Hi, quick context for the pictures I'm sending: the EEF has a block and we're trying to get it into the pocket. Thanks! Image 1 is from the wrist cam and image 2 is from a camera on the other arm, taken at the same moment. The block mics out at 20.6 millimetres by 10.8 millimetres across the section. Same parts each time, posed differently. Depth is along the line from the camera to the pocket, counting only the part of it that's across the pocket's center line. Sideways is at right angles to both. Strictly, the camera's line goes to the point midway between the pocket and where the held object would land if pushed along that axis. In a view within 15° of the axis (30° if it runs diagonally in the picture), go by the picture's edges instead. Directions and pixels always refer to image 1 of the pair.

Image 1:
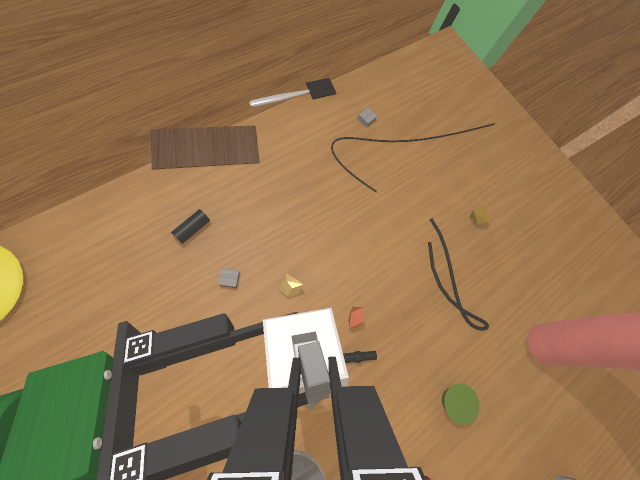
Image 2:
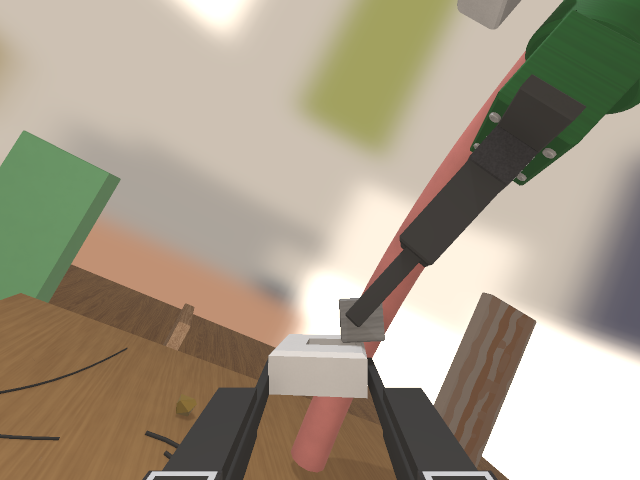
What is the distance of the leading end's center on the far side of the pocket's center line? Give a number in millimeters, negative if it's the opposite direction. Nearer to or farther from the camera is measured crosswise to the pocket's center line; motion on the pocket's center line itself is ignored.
-15

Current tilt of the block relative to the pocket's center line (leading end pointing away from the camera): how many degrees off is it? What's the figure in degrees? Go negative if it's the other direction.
-4
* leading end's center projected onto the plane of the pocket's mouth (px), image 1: [313, 381]
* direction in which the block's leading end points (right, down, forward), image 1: [-0.02, 0.72, 0.70]

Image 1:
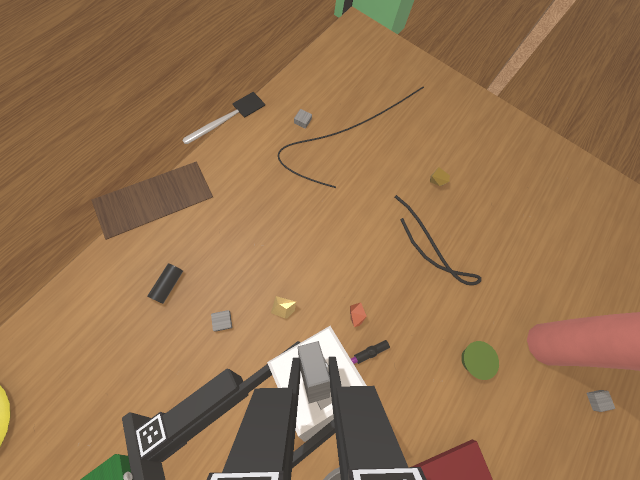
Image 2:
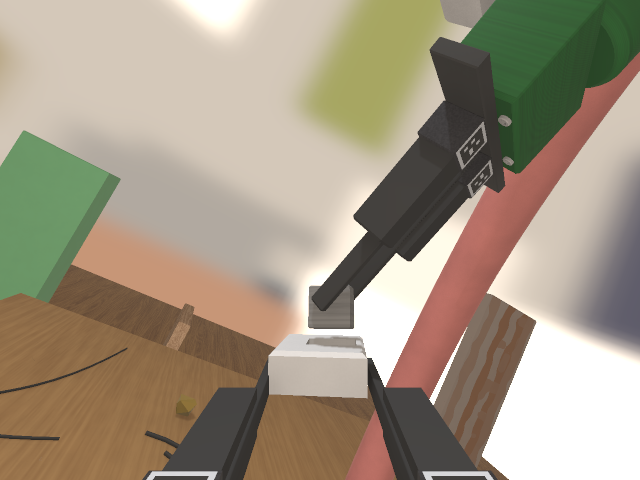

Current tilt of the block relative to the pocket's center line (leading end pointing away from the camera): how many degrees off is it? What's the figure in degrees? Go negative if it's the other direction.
0
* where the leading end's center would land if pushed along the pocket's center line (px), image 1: [316, 385]
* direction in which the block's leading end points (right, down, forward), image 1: [-0.01, 0.72, 0.69]
